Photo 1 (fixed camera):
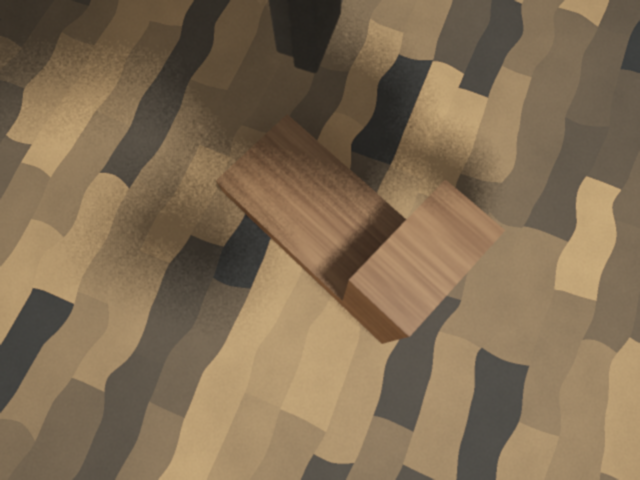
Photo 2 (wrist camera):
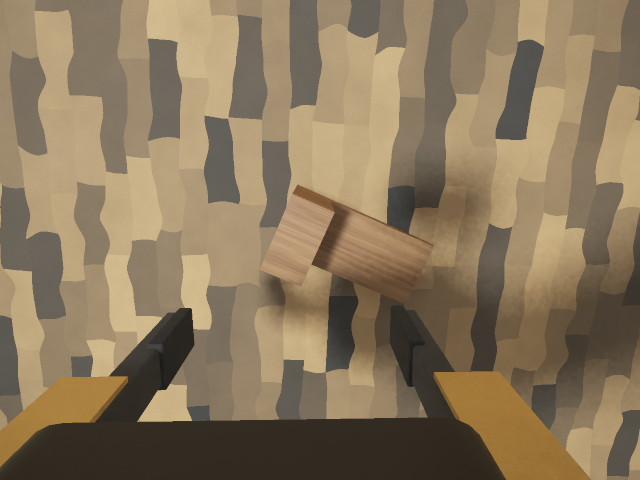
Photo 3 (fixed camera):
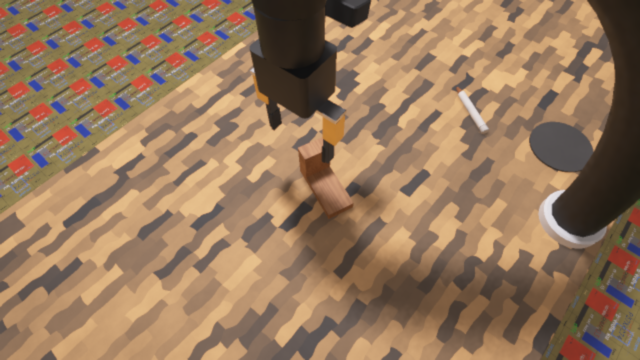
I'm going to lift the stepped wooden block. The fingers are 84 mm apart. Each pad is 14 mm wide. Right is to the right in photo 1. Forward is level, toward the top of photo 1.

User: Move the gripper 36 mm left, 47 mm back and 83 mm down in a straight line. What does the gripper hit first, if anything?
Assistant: Nothing
